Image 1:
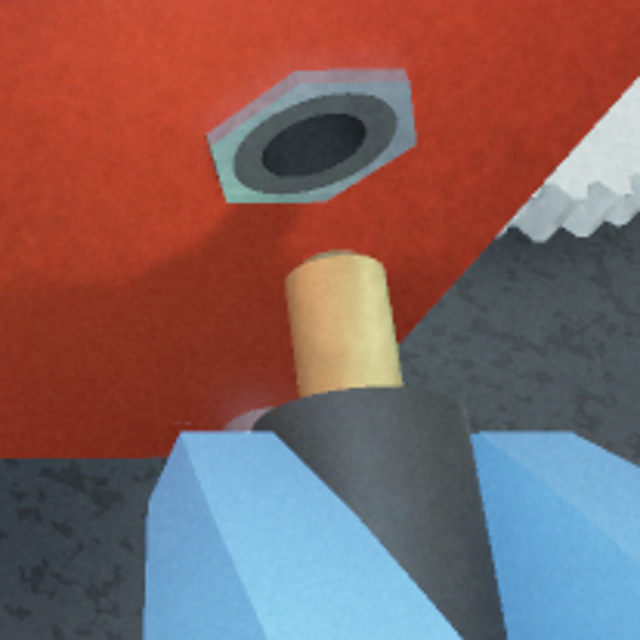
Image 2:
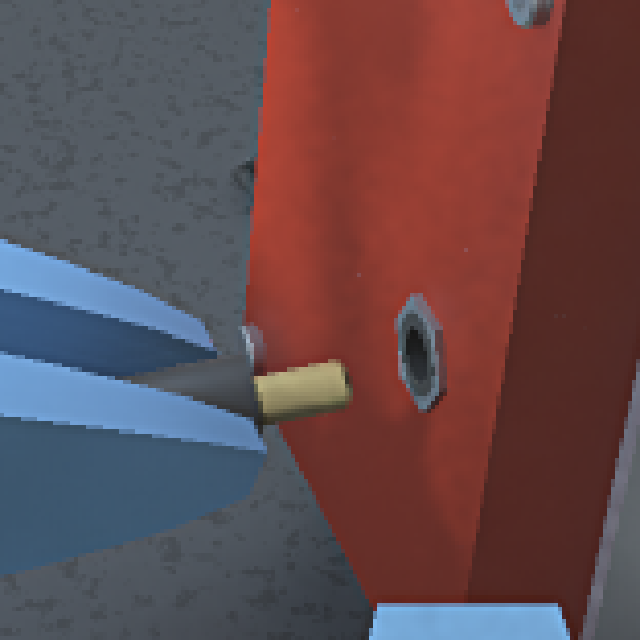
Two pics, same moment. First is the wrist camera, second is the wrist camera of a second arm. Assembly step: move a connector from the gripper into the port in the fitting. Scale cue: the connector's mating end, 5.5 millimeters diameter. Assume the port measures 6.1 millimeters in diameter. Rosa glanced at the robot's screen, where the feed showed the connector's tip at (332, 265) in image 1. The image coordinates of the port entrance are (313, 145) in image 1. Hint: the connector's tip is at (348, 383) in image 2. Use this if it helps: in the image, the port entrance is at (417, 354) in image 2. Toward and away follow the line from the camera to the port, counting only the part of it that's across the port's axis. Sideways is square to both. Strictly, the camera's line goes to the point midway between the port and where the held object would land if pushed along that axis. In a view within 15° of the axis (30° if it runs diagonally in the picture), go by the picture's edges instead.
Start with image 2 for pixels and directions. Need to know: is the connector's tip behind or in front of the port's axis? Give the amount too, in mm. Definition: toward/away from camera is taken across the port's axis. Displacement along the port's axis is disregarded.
1.6 mm behind
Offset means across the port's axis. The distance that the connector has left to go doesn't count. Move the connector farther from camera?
No
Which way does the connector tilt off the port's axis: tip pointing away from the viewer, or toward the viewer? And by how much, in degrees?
9° toward
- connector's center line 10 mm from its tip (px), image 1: (353, 410)
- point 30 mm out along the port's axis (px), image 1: (475, 570)
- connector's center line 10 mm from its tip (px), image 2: (260, 401)
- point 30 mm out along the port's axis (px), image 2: (157, 398)
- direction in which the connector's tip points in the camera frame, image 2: [0.98, -0.20, 0.04]
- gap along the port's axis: 7.8 mm
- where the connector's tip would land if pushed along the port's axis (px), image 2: (414, 372)
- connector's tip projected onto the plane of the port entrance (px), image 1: (297, 171)
